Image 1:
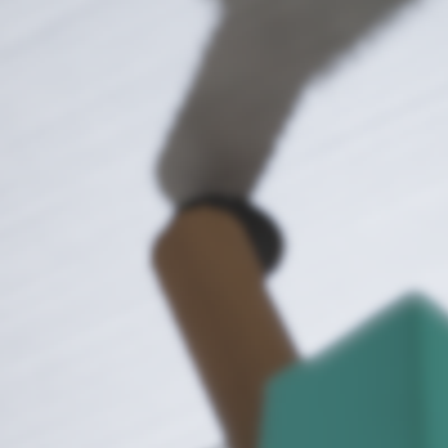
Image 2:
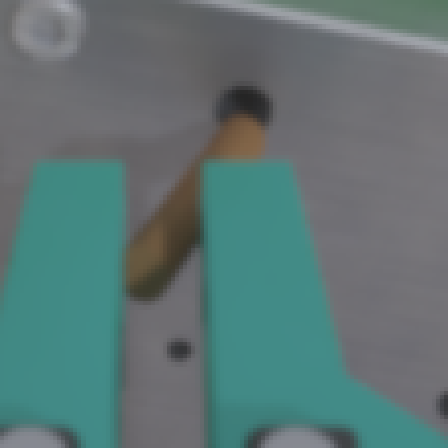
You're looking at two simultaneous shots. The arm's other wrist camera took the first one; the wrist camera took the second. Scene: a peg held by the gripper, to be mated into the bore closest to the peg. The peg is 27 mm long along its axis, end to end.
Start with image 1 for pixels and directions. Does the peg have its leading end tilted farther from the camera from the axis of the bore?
Yes

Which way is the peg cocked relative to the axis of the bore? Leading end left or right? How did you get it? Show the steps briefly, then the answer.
Leading end at (196, 252)
10 mm back along its center line: (263, 397)
If it were straight, that would be at (173, 418)
The difference has a component of 86.5 px right
At about 25.81 px/mm, that's 86.5 / 25.81 = 3.4 mm
Its back end leans asin(3.4 / 10) = 20° that way, so its leading end points left
Answer: Left

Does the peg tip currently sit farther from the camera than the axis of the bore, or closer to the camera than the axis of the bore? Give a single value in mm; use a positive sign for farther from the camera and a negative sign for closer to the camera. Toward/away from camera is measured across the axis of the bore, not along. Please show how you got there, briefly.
Image 1: leading end at (196, 252), bore at (225, 243)
Image 2: leading end at (242, 139), bore at (243, 111)
Let g be the gap along the axis, d the offset away from image 1's camera, and s the offset to the right in image 1
s ≈ -1.1 mm
In image 1 it looks 0.6 mm out along the axis: 0.65 g + 0.76 d + 0.01 s = 0.6
In image 2 it looks 2.3 mm out along the axis: 0.56 g - 0.46 d - 0.69 s = 2.3
Solving: g = 2.0 mm, d = -0.9 mm
Answer: -0.9
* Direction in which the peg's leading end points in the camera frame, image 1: [-0.37, -0.69, 0.62]
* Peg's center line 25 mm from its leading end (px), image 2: (148, 265)
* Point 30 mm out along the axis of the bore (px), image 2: (249, 349)
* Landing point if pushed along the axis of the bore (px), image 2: (241, 126)
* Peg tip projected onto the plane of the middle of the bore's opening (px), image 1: (201, 221)

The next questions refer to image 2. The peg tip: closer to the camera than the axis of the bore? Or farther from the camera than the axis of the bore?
Farther
